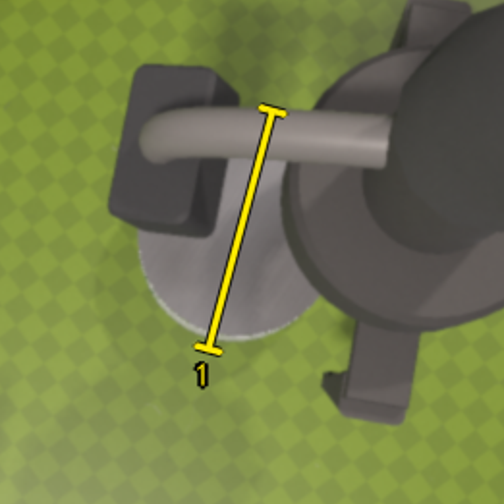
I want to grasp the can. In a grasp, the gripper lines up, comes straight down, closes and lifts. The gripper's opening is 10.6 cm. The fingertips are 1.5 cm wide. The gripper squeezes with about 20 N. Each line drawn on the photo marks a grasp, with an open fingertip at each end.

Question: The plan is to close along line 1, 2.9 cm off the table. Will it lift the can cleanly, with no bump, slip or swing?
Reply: Yes
